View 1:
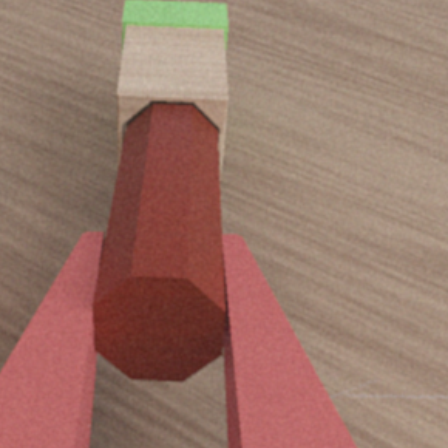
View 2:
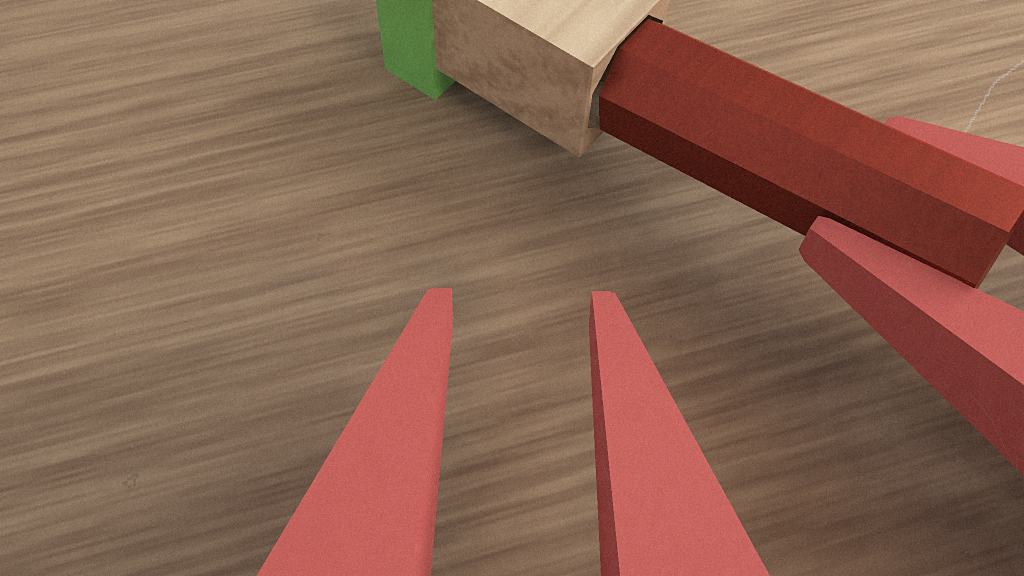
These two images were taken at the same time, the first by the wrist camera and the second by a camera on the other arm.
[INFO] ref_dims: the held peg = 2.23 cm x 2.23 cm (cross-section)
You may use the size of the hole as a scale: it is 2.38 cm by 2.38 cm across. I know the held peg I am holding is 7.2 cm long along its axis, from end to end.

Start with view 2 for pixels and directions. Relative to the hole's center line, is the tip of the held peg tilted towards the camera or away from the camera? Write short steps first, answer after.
If it were straight, the held peg would be seen about 73° from end-on
It's seen about 66° from end-on
Its back end leans 73 - 66 = 7° towards the camera, so its tip points away from the camera
=> away

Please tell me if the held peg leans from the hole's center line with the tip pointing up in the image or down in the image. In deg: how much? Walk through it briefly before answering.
Tip at (633, 77)
50 mm back along its center line: (871, 192)
If it were straight, that would be at (863, 211)
The difference has a component of 19.3 px up in the image
At about 5.88 px/mm, that's 19.3 / 5.88 = 3.3 mm
Its back end leans asin(3.3 / 50) = 4° that way, so its tip points down in the image
=> down, 4°

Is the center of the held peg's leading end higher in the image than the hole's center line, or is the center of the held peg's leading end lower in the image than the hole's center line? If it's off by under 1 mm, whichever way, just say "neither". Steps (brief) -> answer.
Tip at (633, 77), hole at (625, 74)
Gap along the axis ≈ 1.6 mm
Pushed straight in, it lands at (626, 73)
Its miss has a component of 1.1 px up in the image
Scale that way ≈ 5.3 px/mm
Offset = 1.1 / 5.3 = 0.2 mm
=> neither
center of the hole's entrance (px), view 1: (170, 143)
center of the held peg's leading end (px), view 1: (171, 147)
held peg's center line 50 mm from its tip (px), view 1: (163, 259)
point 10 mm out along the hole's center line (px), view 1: (169, 166)
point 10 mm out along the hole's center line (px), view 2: (668, 99)
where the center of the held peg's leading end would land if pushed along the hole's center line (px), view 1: (171, 143)

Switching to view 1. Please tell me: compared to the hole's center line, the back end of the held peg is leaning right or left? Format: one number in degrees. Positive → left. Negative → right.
+1
